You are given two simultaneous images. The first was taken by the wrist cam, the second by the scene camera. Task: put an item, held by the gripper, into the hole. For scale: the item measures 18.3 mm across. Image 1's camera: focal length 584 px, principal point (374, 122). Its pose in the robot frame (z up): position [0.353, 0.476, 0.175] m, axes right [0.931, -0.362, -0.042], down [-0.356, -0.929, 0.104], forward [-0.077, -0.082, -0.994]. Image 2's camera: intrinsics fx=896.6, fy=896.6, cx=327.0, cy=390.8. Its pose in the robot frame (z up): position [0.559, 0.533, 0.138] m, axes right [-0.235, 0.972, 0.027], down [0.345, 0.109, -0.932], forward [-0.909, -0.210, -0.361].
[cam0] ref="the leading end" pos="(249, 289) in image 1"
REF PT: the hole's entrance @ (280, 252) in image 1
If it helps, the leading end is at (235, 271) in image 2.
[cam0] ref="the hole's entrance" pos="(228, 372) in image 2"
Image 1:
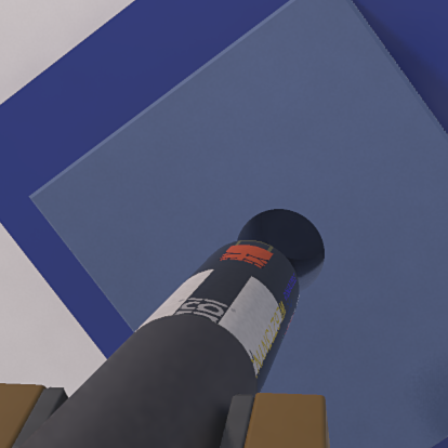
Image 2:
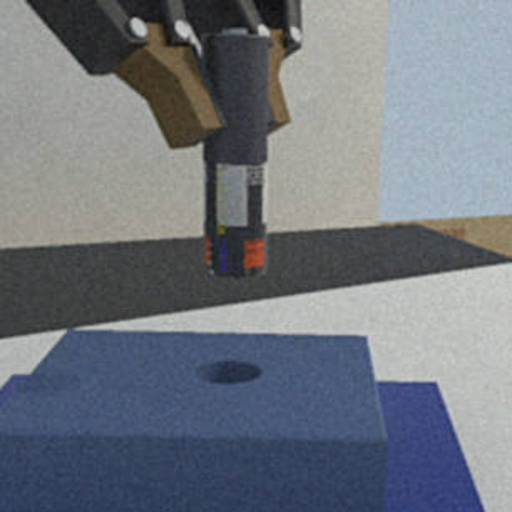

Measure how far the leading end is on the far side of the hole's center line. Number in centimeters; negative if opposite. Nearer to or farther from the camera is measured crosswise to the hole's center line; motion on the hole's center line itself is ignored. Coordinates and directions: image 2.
-0.4

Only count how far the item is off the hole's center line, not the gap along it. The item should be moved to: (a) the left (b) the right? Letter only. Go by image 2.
a
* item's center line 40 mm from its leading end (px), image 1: (158, 424)
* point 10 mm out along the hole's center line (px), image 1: (270, 267)
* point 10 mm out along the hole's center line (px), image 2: (228, 341)
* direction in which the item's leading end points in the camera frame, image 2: [-0.04, 0.93, 0.37]
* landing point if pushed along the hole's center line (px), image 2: (236, 376)
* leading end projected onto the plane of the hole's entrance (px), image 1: (284, 234)

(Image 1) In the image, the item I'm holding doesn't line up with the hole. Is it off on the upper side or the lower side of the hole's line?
upper

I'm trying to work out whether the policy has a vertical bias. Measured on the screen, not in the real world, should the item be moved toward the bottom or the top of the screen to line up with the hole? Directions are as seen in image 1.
Bottom
